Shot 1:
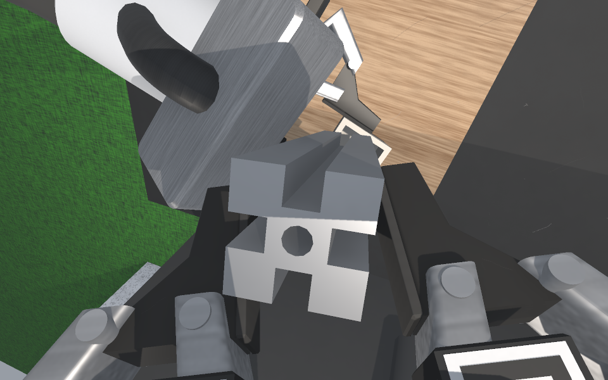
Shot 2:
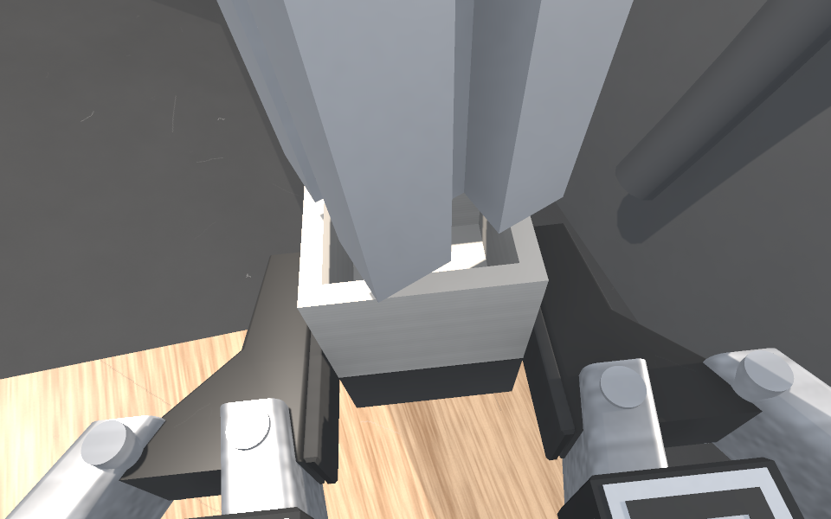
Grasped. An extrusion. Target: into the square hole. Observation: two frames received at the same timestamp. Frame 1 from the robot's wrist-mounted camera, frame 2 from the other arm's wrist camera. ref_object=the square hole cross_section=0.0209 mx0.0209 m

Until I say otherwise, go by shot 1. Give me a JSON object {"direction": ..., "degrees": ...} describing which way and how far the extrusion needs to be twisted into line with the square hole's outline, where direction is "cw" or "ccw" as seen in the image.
{"direction": "cw", "degrees": 26}
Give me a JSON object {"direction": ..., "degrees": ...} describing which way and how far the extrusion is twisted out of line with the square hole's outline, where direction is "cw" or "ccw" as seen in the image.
{"direction": "ccw", "degrees": 26}
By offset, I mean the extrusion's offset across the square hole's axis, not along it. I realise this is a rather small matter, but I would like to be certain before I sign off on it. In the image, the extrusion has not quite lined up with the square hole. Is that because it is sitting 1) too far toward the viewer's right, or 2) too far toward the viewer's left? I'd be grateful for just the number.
2
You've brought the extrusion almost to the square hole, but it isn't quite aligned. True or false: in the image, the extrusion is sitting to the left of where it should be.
True
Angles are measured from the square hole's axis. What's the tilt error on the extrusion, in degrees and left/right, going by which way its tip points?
4° right
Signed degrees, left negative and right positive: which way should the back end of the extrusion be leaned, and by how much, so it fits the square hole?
+4°
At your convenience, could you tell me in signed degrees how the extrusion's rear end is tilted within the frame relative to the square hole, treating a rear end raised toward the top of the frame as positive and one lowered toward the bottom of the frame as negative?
+2°
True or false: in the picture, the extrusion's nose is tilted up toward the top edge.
False
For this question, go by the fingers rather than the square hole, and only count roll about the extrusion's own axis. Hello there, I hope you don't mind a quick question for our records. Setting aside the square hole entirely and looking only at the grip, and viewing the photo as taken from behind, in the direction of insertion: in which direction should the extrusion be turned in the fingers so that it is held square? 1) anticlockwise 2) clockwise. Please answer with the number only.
1
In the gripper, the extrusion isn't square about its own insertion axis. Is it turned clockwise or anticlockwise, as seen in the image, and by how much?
clockwise, 14°
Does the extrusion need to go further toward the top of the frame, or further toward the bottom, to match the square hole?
Further toward the bottom
